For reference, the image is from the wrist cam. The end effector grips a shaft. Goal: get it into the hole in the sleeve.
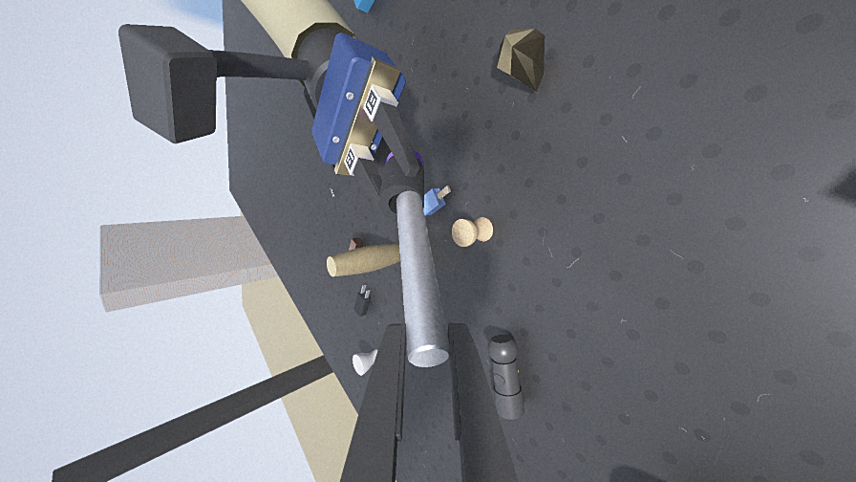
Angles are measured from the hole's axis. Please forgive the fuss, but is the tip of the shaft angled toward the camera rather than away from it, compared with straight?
No
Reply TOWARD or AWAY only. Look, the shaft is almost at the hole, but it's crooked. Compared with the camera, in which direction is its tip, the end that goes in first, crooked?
AWAY
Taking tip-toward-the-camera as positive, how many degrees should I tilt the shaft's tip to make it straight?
2 degrees
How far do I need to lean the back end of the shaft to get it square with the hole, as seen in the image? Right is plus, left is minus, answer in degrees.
-6°
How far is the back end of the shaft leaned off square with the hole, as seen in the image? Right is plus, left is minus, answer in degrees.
6°
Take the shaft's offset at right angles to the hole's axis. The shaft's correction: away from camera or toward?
Away from the camera.
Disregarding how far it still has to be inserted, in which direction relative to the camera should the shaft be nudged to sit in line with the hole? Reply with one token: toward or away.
away
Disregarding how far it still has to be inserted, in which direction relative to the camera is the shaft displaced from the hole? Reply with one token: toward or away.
toward
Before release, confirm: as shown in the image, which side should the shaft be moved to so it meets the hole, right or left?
Left
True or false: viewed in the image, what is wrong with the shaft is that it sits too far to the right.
True
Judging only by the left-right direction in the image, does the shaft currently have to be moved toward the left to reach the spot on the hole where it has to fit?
Yes
